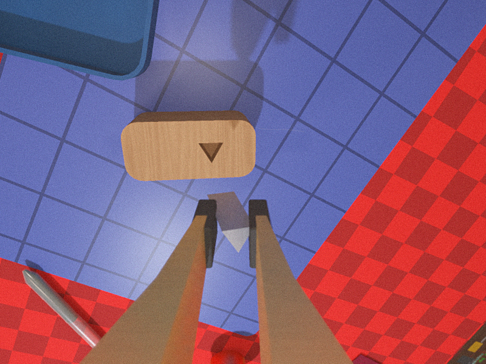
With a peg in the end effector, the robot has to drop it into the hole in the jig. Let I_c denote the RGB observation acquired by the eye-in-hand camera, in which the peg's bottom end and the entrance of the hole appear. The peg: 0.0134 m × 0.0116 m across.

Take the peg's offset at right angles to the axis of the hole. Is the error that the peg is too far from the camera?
Yes
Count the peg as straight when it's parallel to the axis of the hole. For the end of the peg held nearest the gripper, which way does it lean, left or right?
right
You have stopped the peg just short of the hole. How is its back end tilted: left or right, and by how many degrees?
Right, 9°
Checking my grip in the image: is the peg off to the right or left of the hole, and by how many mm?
Right, 2.4 mm
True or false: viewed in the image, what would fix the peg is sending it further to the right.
False
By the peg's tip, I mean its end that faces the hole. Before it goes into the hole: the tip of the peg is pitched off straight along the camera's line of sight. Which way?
Toward the lens
